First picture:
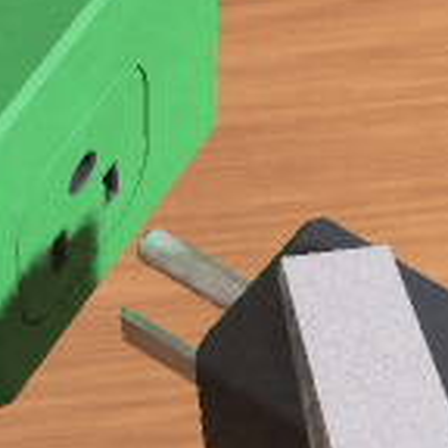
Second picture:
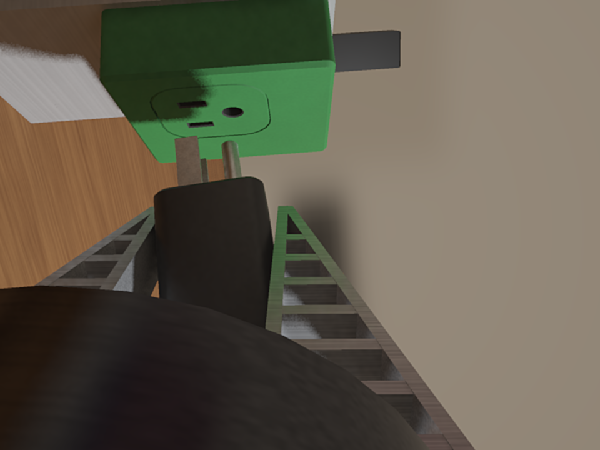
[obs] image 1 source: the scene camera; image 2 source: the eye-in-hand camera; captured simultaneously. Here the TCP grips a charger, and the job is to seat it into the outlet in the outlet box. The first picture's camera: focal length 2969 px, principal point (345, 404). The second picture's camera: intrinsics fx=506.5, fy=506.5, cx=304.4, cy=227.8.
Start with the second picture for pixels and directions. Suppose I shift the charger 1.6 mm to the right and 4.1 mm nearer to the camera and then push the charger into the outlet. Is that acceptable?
No. That move goes the wrong way. Swing the charger's rear end 4° to the left and 7° further from the camera, pivoting on its leading end. Move the charger 1.6 mm to the right and 4.1 mm further from the camera. Then push it straight in.
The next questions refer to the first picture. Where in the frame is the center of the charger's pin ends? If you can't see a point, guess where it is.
(149, 268)
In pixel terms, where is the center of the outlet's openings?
(84, 197)
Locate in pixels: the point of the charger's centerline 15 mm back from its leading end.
(240, 323)
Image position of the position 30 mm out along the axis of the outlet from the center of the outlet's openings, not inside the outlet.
(279, 299)
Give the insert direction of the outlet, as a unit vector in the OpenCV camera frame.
[-0.87, -0.46, 0.21]
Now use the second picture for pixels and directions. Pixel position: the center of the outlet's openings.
(213, 113)
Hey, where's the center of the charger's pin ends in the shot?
(209, 146)
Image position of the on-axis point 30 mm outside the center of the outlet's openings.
(216, 207)
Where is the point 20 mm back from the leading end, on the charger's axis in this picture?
(215, 209)
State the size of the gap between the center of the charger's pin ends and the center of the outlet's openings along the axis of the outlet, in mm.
12.8
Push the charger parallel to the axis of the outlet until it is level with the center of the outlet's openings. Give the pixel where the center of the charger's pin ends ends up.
(207, 107)
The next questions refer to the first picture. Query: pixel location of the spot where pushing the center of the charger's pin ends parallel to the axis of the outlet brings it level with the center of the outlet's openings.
(67, 224)
